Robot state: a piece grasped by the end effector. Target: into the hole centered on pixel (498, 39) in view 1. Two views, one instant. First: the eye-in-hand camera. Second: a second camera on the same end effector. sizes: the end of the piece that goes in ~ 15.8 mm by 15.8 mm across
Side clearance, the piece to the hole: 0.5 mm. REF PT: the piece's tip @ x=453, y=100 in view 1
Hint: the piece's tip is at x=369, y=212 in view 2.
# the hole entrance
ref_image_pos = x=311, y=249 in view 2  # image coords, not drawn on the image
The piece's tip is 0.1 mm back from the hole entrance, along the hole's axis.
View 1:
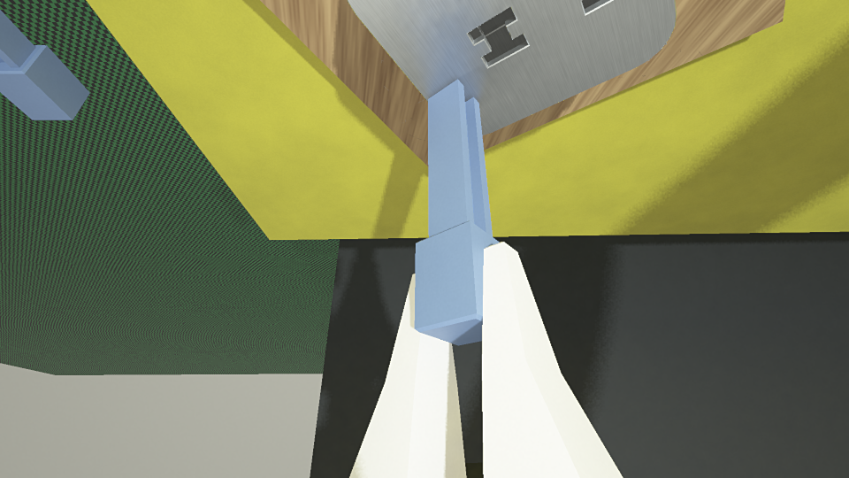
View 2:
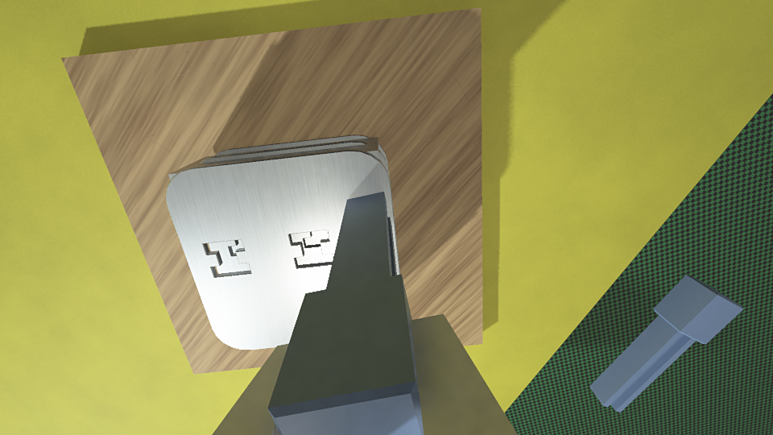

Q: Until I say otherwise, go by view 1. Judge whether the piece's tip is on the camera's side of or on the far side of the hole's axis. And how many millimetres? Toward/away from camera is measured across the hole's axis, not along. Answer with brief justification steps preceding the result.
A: View 1: tip at x=453, y=100, hole at x=498, y=39
View 2: tip at x=369, y=212, hole at x=311, y=249
Let g be the gap along the axis, d the offset away from view 1's camera, and s the offset to the right in view 1
s ≈ -19.9 mm
In view 1 it looks 18.1 mm out along the axis: 0.56 g + 0.82 d + 0.09 s = 18.1
In view 2 it looks -22.7 mm out along the axis: 0.49 g - 0.87 d + 0.09 s = -22.7
Solving: g = 0.2 mm, d = 24.1 mm
So: 24.1 mm to the far side

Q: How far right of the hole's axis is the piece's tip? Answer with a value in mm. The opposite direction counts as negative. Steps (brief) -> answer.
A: Tip at x=453, y=100, hole at x=498, y=39
Gap along the axis ≈ 0.1 mm
Pushed straight in, it lands at x=453, y=100
Its miss has a component of 50.5 px left
Scale that way ≈ 2.54 px/mm
Offset = 50.5 / 2.54 = 19.9 mm
So: -19.9

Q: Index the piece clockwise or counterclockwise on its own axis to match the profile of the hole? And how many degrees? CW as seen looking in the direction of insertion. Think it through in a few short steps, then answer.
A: Across its tip, its midline runs from x=440, y=109 to x=467, y=91
Matched to the hole, that would run from x=439, y=107 to x=468, y=92
So it's rolled about 6° counterclockwise
So: 6° clockwise

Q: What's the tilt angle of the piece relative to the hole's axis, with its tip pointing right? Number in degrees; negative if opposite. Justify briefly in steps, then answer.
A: Tip at x=453, y=100
50 mm back along its center line: x=458, y=194
If it were straight, that would be at x=458, y=194
The difference has a component of 0.0 px right
At about 2.73 px/mm, that's 0.0 / 2.73 = 0.0 mm
Its tail end leans asin(0.0 / 50) = 0° that way
So: 0
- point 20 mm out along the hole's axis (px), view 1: x=504, y=75
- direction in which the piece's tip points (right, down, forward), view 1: [0.00, -0.87, 0.50]
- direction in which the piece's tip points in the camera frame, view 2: [-0.03, -0.38, 0.93]
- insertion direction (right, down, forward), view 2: [-0.03, -0.38, 0.93]
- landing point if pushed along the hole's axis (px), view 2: x=369, y=212

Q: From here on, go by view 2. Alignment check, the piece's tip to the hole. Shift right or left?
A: left

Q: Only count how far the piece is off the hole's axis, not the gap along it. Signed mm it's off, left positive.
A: -20.7 mm
